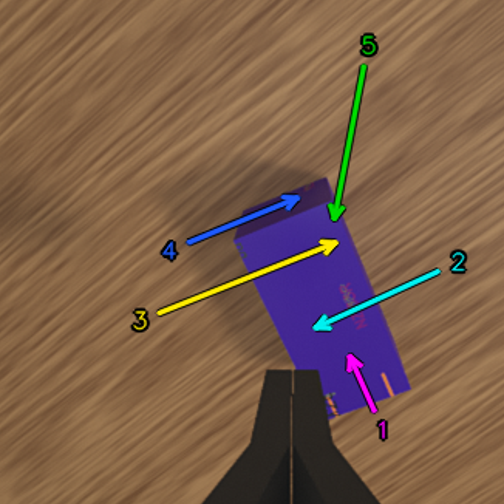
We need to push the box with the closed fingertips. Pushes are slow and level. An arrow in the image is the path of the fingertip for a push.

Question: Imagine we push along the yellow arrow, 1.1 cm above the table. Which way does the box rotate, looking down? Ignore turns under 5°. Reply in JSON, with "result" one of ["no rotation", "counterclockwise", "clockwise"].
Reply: {"result": "clockwise"}
